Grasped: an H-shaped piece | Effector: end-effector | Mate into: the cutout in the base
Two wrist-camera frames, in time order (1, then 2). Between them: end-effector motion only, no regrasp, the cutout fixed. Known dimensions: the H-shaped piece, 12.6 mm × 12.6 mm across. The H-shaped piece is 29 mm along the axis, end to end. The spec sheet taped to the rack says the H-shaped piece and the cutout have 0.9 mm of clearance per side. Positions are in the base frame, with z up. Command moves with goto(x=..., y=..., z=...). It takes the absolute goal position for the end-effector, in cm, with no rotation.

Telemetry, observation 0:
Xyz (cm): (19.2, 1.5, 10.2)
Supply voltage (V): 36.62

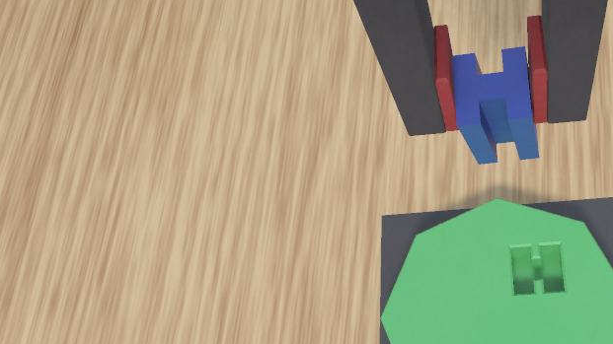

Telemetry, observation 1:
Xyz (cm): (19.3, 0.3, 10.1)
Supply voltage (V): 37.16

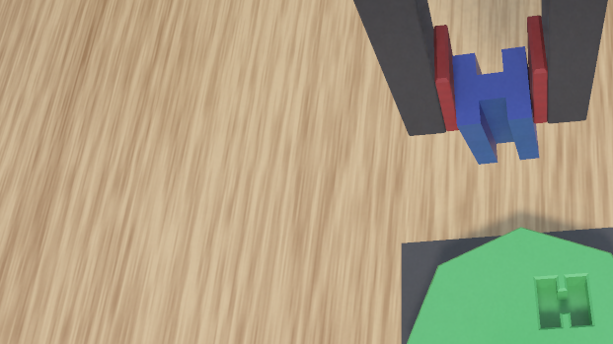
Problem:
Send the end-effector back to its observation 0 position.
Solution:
goto(x=19.2, y=1.5, z=10.2)
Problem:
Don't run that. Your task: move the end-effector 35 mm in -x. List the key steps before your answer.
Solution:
Now at (19.3, 0.3, 10.1)
Move by (-3.5, 0.0, 0.0)
x: 19.3 - 3.5 = 15.8
y: 0.3 + 0.0 = 0.3
z: 10.1 + 0.0 = 10.1
Final answer: goto(x=15.8, y=0.3, z=10.1)
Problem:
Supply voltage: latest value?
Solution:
37.16 V
